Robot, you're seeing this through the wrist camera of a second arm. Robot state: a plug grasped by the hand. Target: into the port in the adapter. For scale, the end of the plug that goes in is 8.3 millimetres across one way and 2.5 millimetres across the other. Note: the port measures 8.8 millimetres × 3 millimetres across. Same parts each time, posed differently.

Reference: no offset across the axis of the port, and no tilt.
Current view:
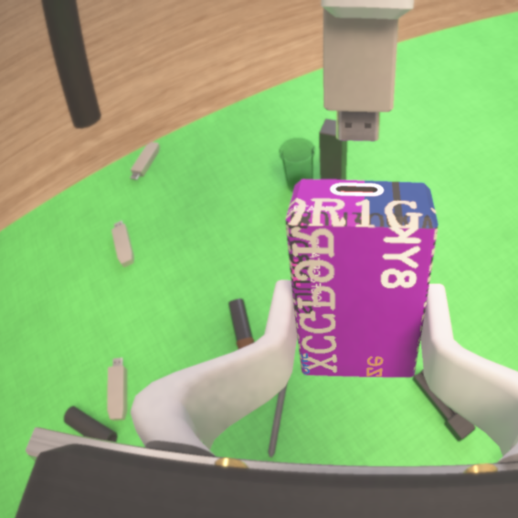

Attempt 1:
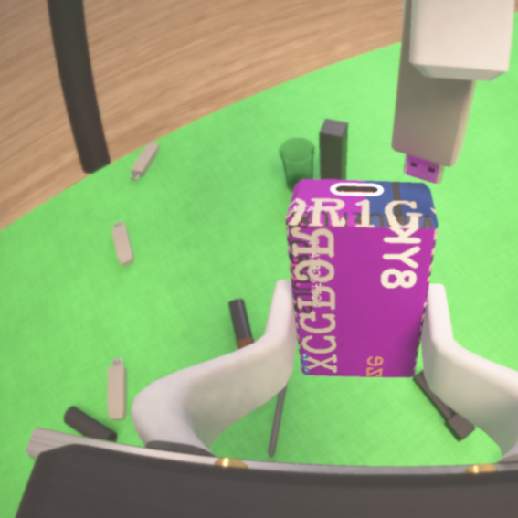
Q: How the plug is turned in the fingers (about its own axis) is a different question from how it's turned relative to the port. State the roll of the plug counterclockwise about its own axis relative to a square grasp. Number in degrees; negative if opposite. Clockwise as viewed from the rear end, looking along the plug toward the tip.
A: -22

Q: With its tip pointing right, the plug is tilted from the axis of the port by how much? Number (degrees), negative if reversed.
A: -2

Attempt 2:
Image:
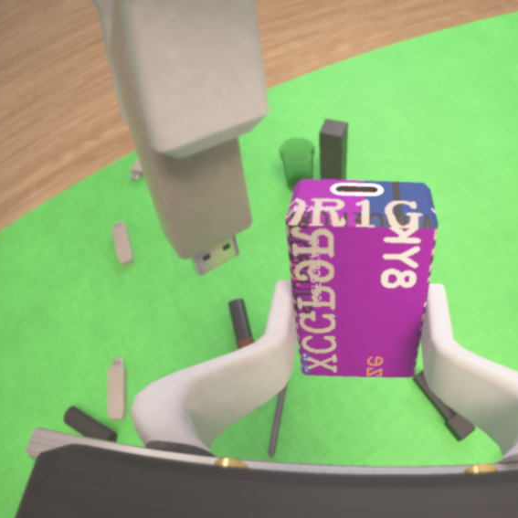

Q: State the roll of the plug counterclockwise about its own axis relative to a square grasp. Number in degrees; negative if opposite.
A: 0

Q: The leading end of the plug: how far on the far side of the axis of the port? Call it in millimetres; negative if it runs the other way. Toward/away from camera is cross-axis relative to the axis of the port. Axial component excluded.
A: -21.4

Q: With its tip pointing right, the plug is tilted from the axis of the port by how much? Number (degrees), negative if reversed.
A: 1

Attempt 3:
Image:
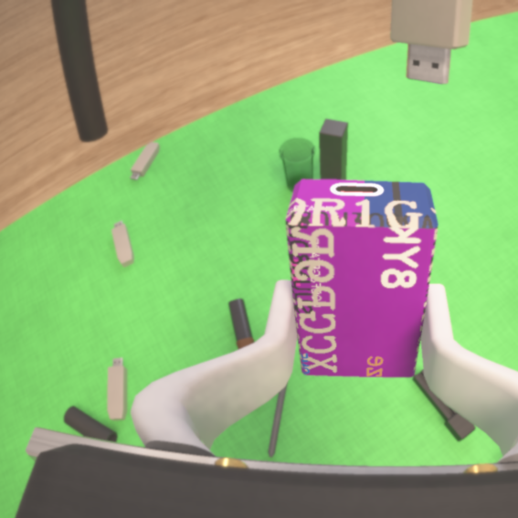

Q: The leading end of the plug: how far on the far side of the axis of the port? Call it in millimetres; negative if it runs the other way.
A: 0.9

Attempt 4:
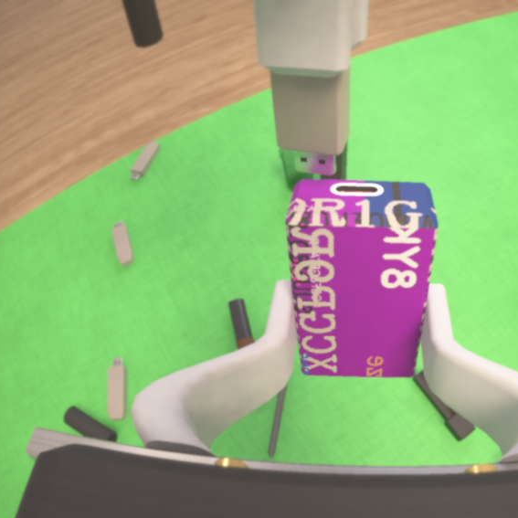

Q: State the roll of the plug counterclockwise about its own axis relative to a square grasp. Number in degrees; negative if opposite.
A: 0

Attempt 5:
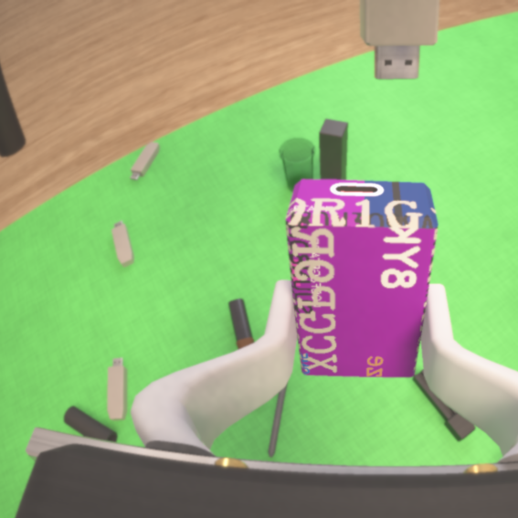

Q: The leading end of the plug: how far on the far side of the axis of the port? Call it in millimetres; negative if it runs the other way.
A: 0.2

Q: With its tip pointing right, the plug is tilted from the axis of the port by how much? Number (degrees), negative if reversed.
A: 2

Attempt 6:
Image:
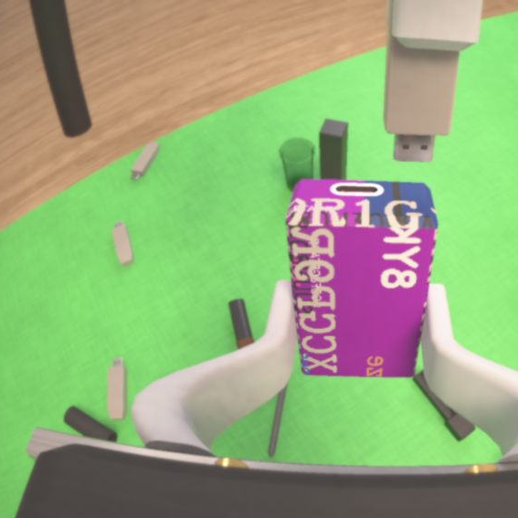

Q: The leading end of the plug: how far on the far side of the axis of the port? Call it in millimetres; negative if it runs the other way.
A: 2.8

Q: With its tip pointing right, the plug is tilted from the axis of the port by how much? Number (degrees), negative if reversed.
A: 0

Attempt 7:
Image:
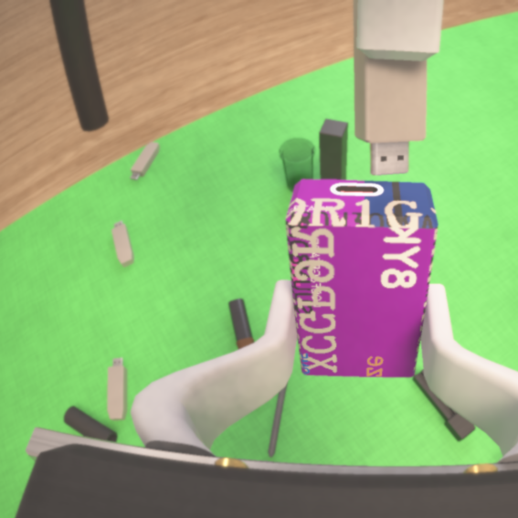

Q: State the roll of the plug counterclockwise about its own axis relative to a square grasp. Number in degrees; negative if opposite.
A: 19

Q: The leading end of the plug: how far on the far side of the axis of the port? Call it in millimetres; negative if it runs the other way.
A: 0.4

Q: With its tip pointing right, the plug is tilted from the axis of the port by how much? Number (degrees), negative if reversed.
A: 3
